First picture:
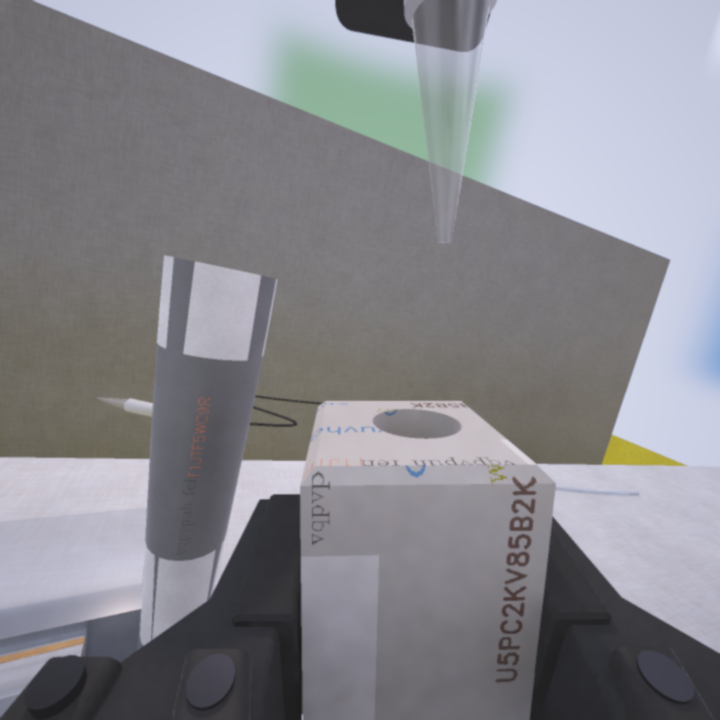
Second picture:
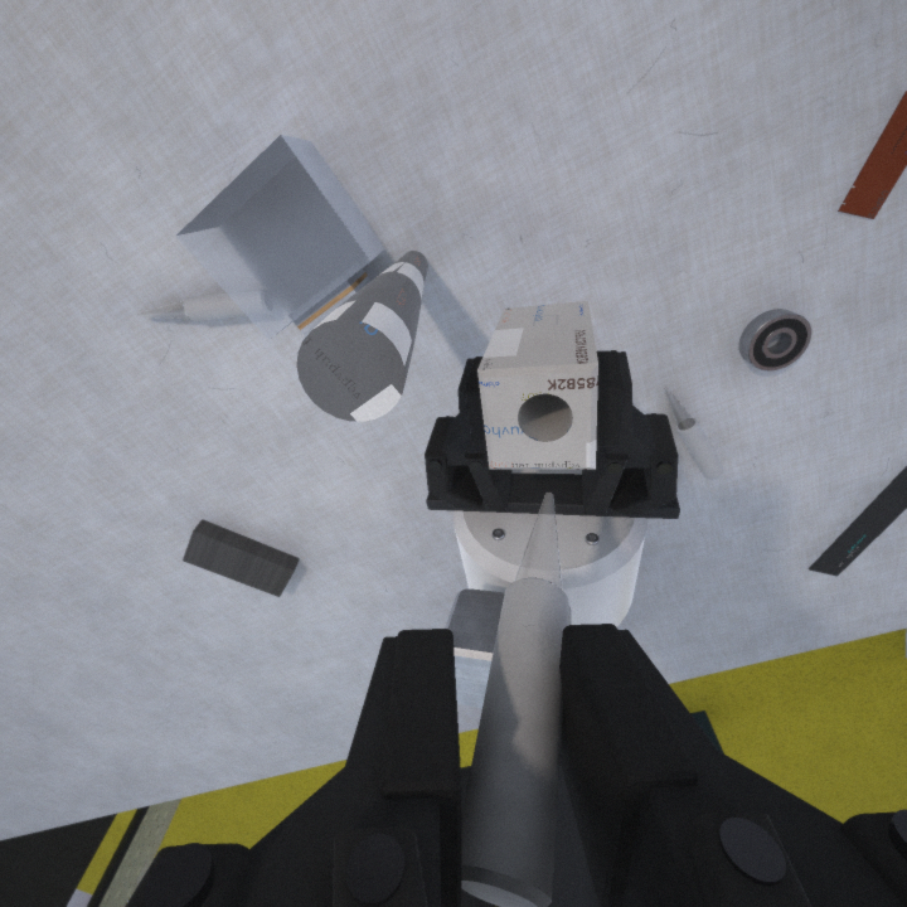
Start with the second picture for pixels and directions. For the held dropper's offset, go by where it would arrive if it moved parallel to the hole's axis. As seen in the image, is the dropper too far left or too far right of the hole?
Too far right
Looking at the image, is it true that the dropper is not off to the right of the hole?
No
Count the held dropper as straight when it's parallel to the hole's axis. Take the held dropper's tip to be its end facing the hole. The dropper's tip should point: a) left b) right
a
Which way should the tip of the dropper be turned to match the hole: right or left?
Left
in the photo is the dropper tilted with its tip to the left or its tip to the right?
right
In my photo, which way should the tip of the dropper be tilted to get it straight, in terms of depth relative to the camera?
Away from the camera
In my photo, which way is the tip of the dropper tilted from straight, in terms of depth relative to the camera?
Toward the camera
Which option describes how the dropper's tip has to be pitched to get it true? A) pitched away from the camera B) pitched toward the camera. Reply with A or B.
A
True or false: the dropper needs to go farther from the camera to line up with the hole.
False
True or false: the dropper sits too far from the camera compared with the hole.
True
